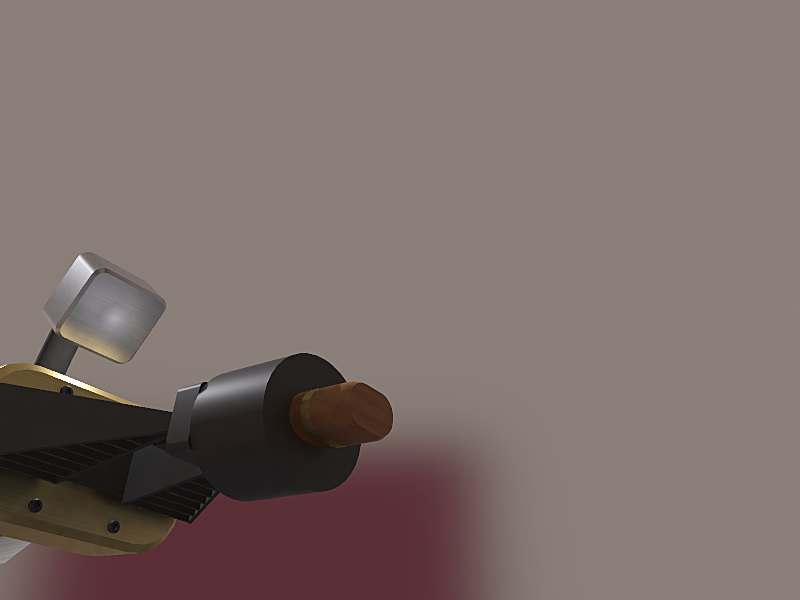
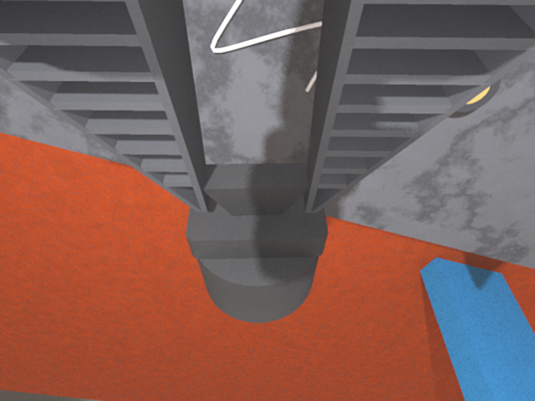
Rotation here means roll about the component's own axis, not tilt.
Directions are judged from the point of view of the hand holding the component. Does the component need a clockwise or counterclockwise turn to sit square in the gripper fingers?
Clockwise
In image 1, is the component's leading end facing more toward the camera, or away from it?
Toward
